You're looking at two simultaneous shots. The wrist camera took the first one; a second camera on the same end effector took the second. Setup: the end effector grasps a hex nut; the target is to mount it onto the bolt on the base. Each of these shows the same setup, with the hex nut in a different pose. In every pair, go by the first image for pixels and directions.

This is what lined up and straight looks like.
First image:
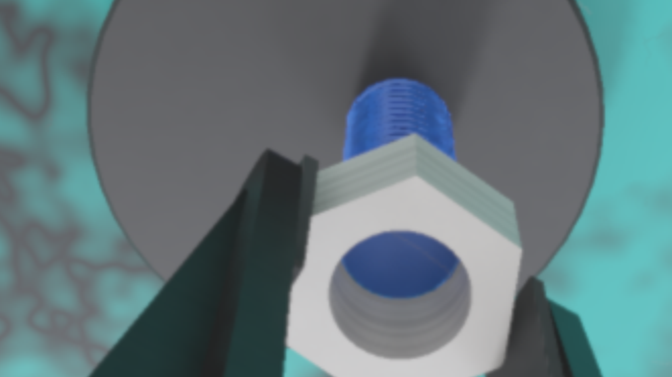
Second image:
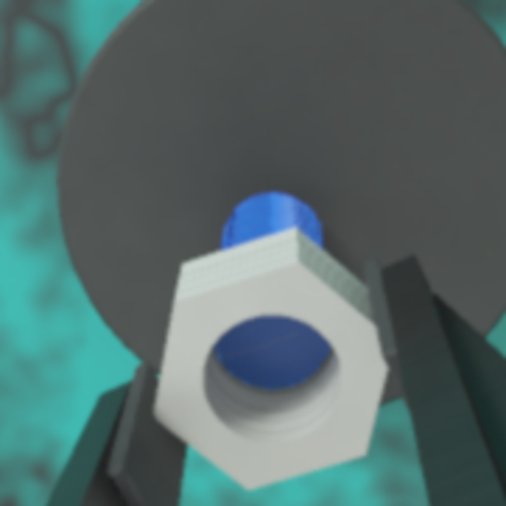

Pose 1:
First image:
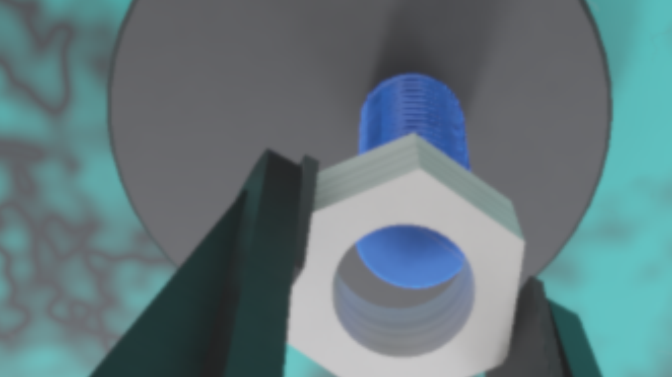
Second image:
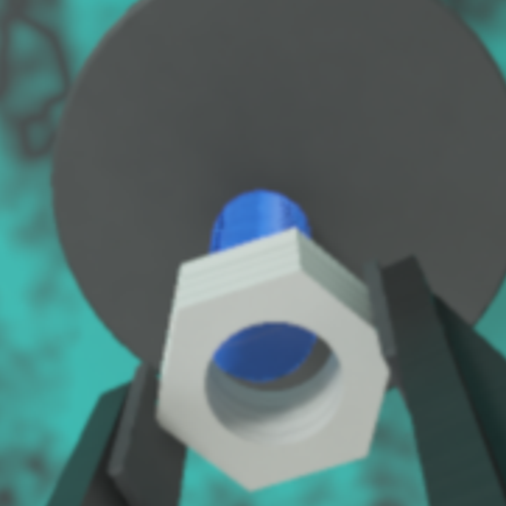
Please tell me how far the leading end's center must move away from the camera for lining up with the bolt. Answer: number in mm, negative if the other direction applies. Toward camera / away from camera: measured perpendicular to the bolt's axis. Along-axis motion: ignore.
0.7
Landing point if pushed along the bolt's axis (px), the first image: (398, 228)

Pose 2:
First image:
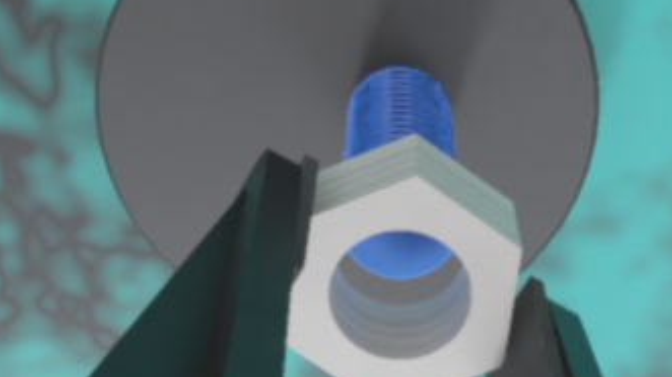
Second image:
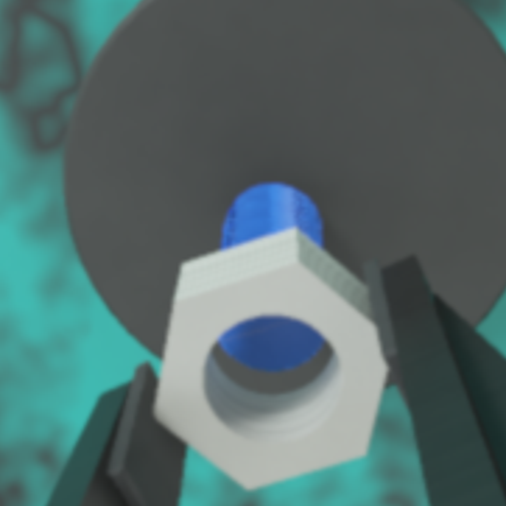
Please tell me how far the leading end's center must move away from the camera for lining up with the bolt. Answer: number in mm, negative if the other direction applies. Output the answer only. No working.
0.0
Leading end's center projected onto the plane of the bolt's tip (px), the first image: (399, 224)
